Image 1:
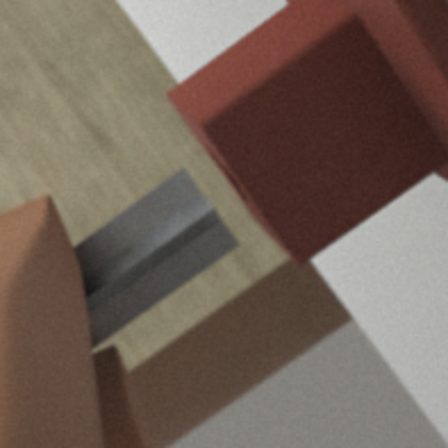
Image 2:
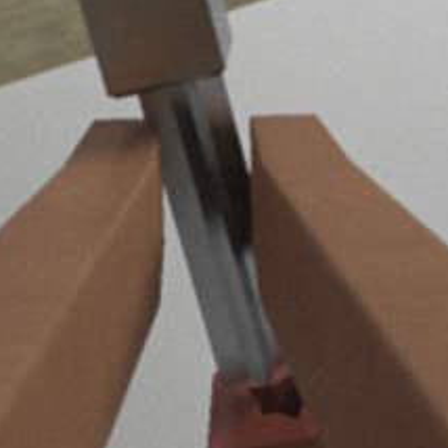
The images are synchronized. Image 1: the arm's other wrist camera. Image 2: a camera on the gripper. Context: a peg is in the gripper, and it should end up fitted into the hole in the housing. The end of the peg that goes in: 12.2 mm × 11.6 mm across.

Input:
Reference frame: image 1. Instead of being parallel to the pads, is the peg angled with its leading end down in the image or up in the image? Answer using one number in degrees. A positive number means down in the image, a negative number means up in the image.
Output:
-13
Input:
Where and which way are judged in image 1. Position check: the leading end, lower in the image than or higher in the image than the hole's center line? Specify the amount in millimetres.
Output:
2 mm lower
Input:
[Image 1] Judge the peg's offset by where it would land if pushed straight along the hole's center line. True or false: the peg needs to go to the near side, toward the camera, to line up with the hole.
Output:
True
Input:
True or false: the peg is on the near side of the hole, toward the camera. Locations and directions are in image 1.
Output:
False
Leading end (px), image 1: x=210, y=205
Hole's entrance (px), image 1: x=229, y=176
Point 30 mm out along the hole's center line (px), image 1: x=36, y=315
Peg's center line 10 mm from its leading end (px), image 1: x=147, y=250
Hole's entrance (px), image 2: x=282, y=396
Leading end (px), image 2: x=257, y=365
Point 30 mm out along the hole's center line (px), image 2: x=231, y=212
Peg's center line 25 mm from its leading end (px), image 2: x=214, y=214
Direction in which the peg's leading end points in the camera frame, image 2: [0.26, 0.94, 0.24]
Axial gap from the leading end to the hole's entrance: 4 mm
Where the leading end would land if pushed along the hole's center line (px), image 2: x=263, y=387
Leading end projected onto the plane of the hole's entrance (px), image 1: x=235, y=187
